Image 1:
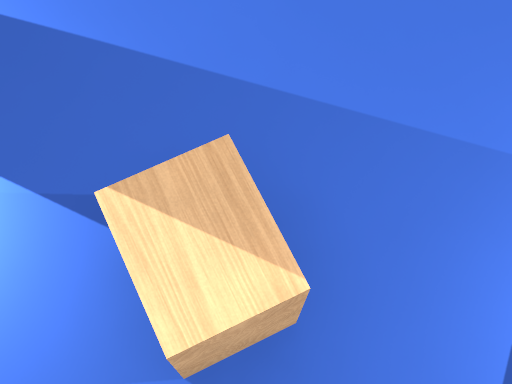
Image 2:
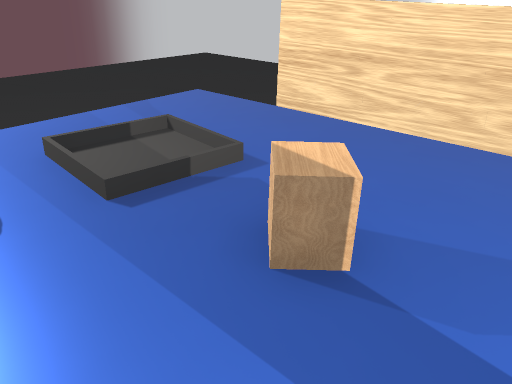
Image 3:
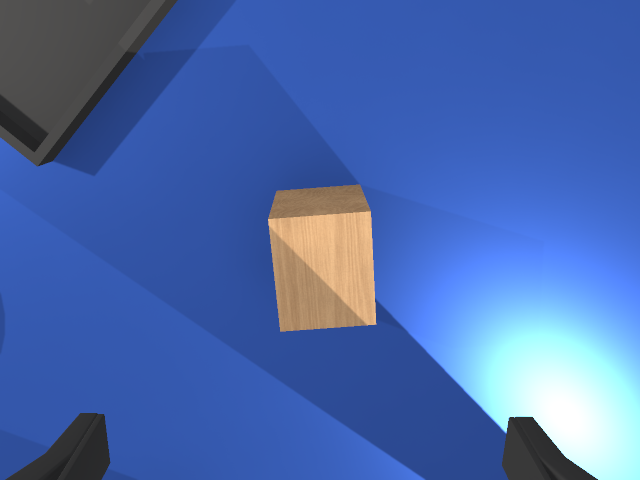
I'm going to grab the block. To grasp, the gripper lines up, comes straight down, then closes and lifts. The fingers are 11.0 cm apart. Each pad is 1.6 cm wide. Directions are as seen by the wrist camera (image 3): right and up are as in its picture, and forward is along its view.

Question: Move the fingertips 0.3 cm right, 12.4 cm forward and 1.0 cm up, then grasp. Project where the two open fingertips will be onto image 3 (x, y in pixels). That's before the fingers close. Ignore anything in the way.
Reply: [211, 327] and [427, 330]

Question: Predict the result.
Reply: It slips out as the fingers close.

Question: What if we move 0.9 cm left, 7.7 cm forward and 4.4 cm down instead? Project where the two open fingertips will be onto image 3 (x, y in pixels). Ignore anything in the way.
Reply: [160, 474] and [421, 476]

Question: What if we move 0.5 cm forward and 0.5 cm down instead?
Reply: [114, 449] and [498, 452]

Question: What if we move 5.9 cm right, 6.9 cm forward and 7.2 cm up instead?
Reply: [320, 197] and [590, 201]

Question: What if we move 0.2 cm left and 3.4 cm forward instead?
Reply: [143, 400] and [465, 403]
